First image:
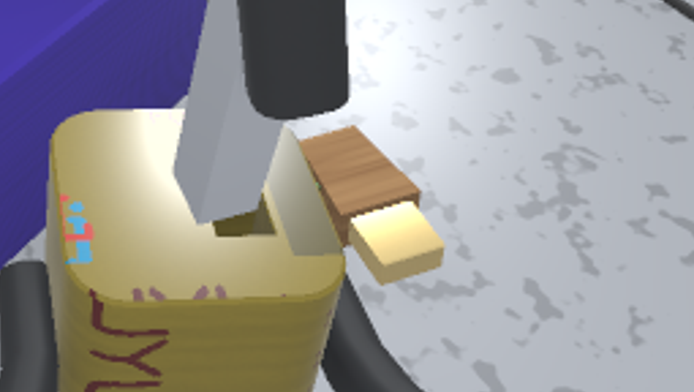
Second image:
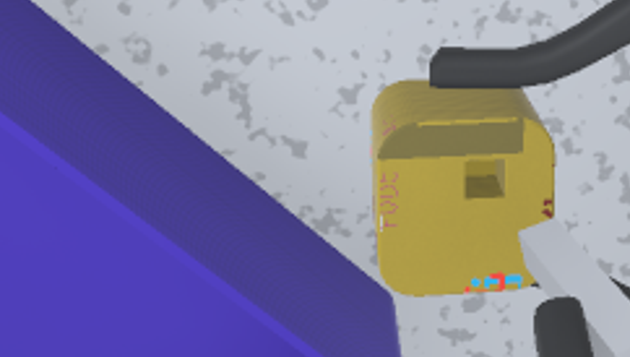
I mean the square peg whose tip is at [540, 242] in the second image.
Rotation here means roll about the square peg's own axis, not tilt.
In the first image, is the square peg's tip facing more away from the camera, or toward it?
away
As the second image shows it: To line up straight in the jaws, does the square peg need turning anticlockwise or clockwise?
clockwise
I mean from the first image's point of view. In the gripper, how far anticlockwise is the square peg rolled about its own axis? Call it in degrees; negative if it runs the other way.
13.6
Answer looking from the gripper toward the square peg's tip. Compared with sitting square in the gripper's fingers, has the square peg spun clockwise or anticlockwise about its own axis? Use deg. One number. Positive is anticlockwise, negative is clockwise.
13.6
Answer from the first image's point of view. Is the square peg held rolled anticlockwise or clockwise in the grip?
anticlockwise
